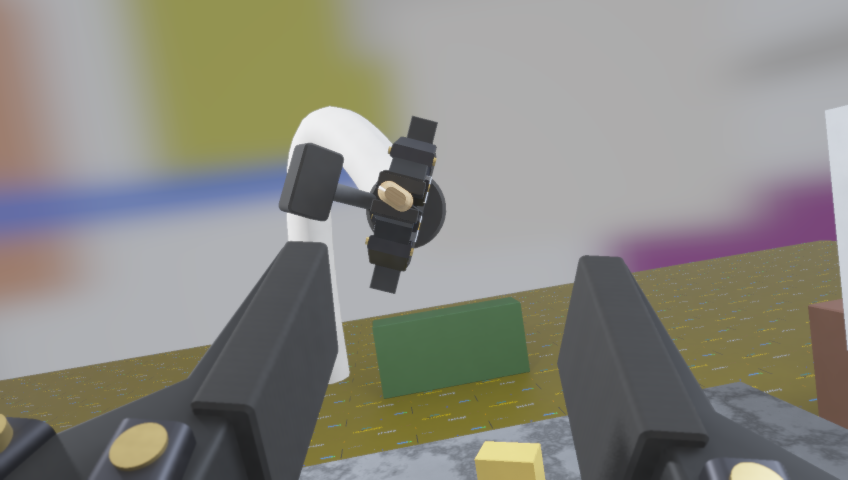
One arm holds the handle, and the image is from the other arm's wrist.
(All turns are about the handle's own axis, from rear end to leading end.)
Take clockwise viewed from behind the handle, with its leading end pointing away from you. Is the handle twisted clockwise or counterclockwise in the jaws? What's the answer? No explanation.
Counterclockwise

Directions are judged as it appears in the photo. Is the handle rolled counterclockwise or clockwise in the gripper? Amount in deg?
Clockwise, 19 deg
